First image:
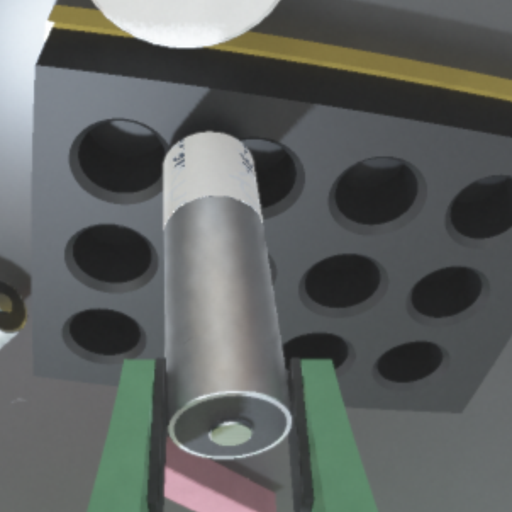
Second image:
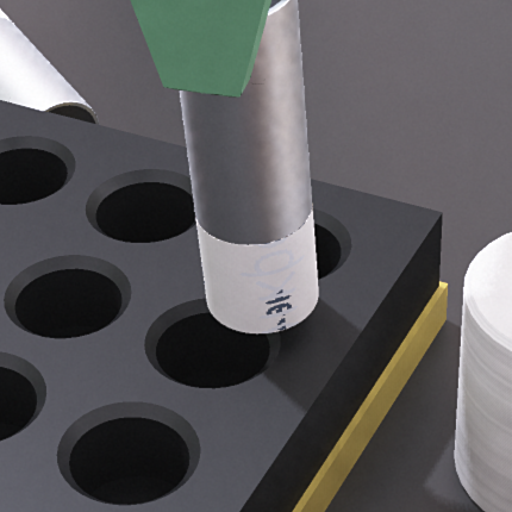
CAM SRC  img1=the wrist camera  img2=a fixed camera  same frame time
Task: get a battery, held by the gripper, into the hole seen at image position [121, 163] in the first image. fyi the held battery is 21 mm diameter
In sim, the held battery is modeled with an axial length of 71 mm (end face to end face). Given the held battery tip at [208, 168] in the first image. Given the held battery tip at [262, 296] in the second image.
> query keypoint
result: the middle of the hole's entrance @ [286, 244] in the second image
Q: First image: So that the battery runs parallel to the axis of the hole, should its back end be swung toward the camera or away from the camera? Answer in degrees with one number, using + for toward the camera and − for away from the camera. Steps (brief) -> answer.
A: If it were straight, the battery would be seen about 36° from end-on
It's seen about 38° from end-on
Its back end leans 38 - 36 = 2° away from the camera, so its tip points toward the camera
So: 2
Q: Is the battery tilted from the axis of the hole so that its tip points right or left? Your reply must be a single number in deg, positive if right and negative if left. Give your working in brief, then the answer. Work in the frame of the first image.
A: Tip at [208, 168]
50 mm back along its center line: [222, 336]
If it were straight, that would be at [206, 332]
The difference has a component of 16.6 px right
At about 5.45 px/mm, that's 16.6 / 5.45 = 3.0 mm
Its back end leans asin(3.0 / 50) = 3° that way, so its tip points left
So: -3
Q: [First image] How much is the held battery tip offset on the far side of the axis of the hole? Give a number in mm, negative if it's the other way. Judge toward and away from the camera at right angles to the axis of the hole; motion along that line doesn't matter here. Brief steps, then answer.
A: The first image: tip at [208, 168], hole at [121, 163]
The second image: tip at [262, 296], hole at [286, 244]
Let g be the gap along the axis, d the offset away from the first image's camera, and s the offset to the right in the first image
s ≈ 20.6 mm
In the first image it looks -2.3 mm out along the axis: 0.6 g + 0.8 d - 0.08 s = -2.3
In the second image it looks -4.7 mm across the axis (right is positive): -0.92 d - 0.4 s = -4.7
Solving: g = 4.0 mm, d = -3.8 mm
So: -3.8
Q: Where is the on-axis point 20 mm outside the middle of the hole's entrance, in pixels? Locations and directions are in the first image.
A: [112, 217]
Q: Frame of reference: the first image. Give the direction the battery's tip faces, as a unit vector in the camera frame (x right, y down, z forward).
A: [-0.08, -0.65, 0.76]
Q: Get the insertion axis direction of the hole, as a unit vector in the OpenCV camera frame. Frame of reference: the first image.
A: [-0.02, -0.63, 0.78]
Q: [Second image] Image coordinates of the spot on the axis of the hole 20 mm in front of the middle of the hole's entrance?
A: [284, 163]
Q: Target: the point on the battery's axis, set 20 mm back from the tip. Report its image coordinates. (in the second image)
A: [254, 216]
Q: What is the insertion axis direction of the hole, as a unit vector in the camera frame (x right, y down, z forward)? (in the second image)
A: [0.15, 0.78, 0.61]
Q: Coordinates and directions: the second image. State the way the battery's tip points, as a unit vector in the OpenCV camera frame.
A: [0.20, 0.75, 0.64]
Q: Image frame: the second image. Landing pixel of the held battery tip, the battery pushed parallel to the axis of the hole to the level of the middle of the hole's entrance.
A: [262, 311]
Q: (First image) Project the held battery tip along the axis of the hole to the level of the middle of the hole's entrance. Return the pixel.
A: [208, 158]
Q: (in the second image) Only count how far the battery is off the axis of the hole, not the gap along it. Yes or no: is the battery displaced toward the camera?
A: Yes
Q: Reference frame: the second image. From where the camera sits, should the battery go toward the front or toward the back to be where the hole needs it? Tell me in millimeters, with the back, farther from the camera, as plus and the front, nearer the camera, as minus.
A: +20.3 mm
